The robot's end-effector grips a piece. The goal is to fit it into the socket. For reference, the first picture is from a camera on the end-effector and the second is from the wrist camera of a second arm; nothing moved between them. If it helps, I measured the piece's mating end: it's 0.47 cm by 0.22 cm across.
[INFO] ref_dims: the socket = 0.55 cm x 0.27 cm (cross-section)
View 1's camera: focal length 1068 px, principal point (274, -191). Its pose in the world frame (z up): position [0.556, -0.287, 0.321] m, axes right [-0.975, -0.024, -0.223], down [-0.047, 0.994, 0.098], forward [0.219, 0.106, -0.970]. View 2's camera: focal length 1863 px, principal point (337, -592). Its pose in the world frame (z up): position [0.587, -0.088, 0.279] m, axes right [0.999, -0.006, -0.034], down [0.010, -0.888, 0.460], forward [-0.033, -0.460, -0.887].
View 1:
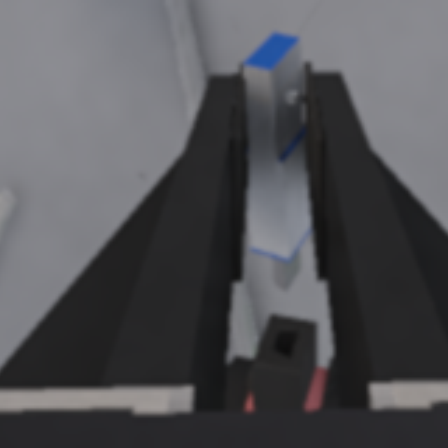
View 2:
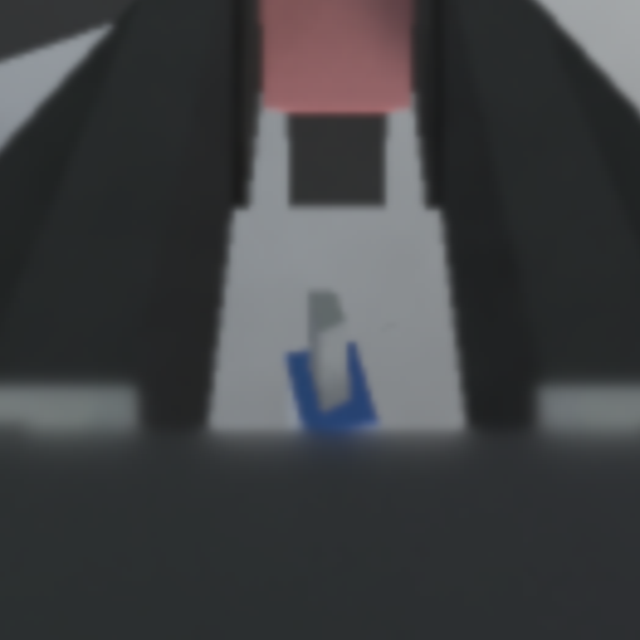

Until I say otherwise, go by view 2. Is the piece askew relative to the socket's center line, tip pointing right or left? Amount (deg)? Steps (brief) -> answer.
Tip at (327, 308)
10 mm back along its center line: (331, 421)
If it were straight, that would be at (327, 417)
The difference has a component of 4.0 px right
At about 13.4 px/mm, that's 4.0 / 13.4 = 0.3 mm
Its rear end leans asin(0.3 / 10) = 2° that way, so its tip points left
Final answer: left, 2°
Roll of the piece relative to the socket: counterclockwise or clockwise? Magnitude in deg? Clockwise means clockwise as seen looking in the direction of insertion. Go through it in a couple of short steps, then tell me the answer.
Across its tip, its midline runs from (312, 311) to (341, 306)
Matched to the socket, that would run from (312, 309) to (342, 308)
So it's rolled about 12° clockwise
Final answer: clockwise, 12°
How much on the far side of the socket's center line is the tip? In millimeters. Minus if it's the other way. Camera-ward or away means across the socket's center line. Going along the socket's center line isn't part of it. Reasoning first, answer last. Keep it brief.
View 2: tip at (327, 308), socket at (337, 163)
View 1: tip at (286, 279), socket at (285, 340)
Let g be the gap along the axis, d the offset away from view 2's camera, and s the offset to the right in view 2
s ≈ -0.7 mm
In view 2 it looks 9.9 mm out along the axis: 0.78 g - 0.63 d = 9.9
In view 1 it looks 7.4 mm out along the axis: 0.73 g + 0.66 d + 0.18 s = 7.4
Solving: g = 11.6 mm, d = -1.4 mm
Final answer: -1.4
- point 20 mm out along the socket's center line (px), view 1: (283, 217)
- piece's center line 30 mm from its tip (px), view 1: (274, 83)
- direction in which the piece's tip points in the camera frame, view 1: [0.05, 0.95, 0.30]
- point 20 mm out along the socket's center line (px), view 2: (337, 386)
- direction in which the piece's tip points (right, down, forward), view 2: [-0.03, -0.97, -0.26]
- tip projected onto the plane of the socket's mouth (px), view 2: (327, 177)
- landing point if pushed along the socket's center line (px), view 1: (287, 349)
